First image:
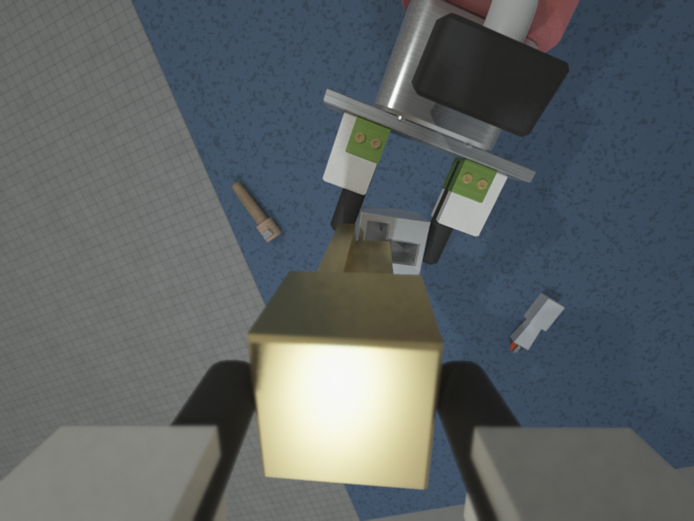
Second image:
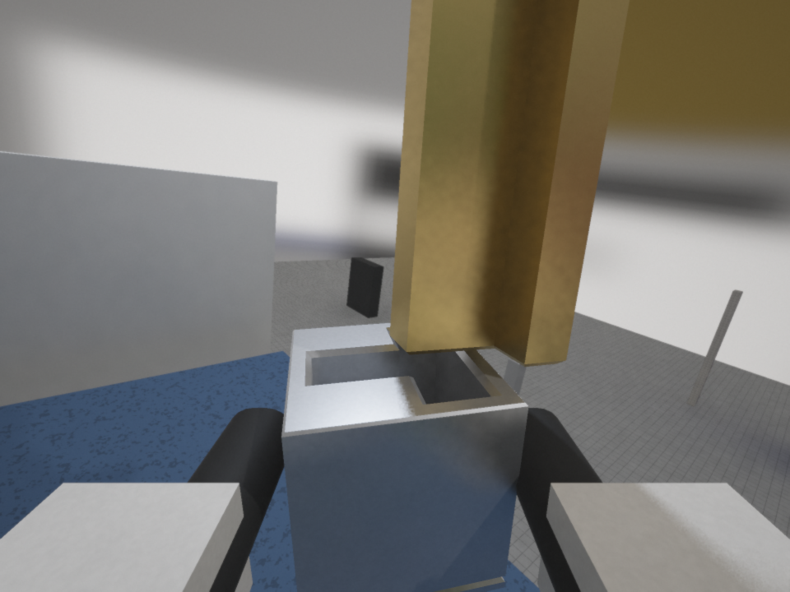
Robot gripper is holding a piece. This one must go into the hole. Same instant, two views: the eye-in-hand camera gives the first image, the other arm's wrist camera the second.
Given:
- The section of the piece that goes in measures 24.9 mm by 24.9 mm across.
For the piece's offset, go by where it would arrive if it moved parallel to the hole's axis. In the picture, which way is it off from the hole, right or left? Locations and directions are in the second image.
right

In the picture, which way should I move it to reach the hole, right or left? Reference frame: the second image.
left

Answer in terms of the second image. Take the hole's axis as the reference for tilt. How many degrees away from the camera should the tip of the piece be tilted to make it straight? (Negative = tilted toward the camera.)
6°

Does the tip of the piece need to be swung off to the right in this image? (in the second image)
Yes.

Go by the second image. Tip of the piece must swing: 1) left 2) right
2

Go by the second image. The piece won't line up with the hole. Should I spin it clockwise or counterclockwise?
Spin it 8° clockwise.

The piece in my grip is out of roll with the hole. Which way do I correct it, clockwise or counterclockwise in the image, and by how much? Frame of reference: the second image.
Clockwise, by 8°.

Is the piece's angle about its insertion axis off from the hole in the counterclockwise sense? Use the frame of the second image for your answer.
Yes.

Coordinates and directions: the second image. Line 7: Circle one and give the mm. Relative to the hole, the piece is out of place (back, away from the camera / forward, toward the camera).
Back, away from the camera, 3.9 mm

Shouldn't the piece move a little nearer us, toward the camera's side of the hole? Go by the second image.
Yes

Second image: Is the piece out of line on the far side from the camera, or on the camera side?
On the far side from the camera, 3.9 mm.
